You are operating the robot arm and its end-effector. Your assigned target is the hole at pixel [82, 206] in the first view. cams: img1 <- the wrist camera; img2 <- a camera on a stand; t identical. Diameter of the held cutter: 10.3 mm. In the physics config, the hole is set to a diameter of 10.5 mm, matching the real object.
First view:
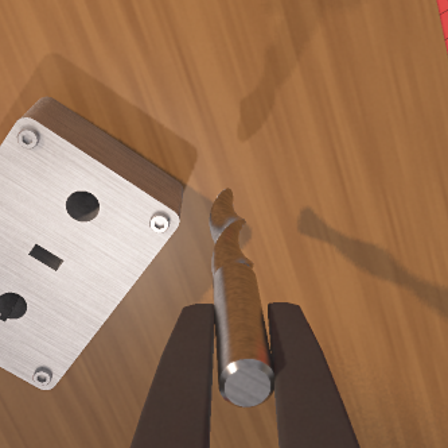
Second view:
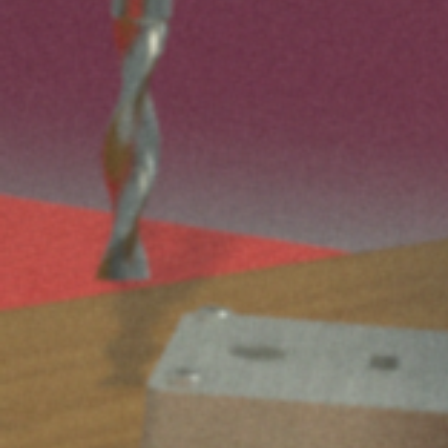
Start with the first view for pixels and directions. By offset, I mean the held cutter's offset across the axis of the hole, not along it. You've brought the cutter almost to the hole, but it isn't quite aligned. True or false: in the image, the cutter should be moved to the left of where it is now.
True
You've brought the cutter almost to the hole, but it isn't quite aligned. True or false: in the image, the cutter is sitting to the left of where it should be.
False
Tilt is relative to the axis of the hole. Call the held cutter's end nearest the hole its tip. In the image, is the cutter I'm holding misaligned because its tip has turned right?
No
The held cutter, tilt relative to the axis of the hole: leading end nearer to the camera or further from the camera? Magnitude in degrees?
1.9 degrees further
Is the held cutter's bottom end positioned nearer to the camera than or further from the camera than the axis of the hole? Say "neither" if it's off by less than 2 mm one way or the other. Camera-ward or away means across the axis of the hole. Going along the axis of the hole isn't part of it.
nearer
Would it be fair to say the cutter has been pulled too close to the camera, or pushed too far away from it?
pulled
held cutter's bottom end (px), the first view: (225, 203)
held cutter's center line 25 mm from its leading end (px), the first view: (229, 239)
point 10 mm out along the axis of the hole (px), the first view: (75, 220)
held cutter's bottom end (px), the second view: (121, 278)
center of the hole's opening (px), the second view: (257, 352)
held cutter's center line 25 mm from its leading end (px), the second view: (131, 143)
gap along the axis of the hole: 3.6 mm
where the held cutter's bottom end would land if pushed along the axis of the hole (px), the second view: (119, 297)
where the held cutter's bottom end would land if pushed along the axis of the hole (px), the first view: (225, 198)
